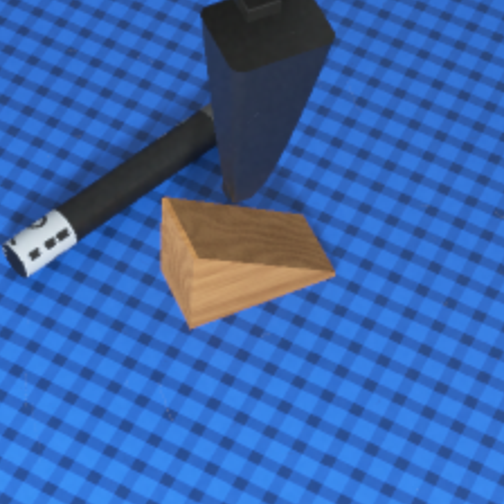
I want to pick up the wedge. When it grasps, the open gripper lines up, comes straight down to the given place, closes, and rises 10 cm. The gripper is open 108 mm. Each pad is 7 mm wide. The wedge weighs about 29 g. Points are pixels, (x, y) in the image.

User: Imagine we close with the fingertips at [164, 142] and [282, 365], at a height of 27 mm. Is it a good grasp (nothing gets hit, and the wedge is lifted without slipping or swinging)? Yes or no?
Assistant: Yes
